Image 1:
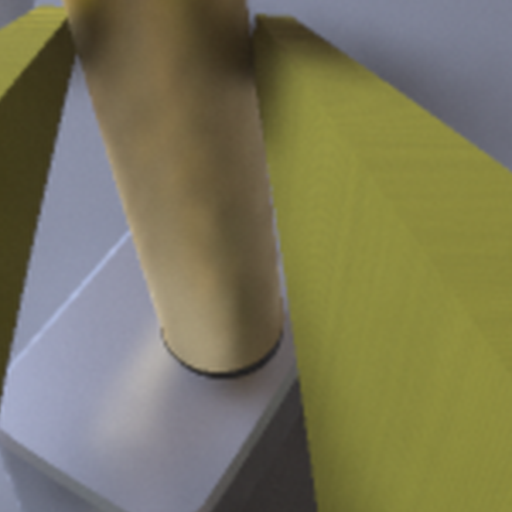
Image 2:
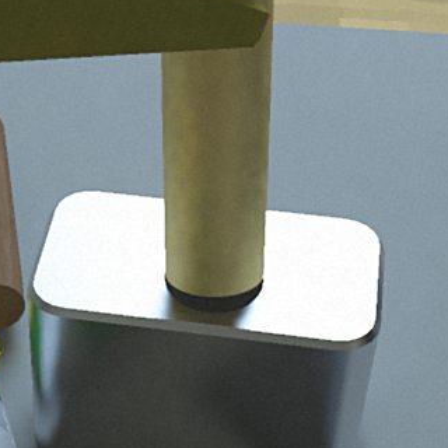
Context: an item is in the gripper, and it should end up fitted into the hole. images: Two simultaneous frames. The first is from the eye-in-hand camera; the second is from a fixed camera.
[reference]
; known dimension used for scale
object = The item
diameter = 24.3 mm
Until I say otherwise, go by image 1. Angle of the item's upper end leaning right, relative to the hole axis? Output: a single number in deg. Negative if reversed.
-11
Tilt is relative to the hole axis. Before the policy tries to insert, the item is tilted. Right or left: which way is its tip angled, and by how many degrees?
Right, 11 degrees
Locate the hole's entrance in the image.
(222, 325)
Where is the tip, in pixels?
(223, 319)
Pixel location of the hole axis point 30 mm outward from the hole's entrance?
(235, 236)
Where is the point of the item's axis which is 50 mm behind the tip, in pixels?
(185, 141)
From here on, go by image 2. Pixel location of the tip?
(214, 270)
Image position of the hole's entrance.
(213, 278)
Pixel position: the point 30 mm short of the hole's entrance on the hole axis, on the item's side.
(221, 179)
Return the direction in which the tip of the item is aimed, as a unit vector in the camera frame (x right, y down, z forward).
[0.04, 0.81, 0.58]
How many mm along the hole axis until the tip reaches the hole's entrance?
3 mm
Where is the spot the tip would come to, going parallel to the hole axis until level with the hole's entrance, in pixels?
(213, 278)
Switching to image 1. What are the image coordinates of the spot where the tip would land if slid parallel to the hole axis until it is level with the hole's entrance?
(222, 326)
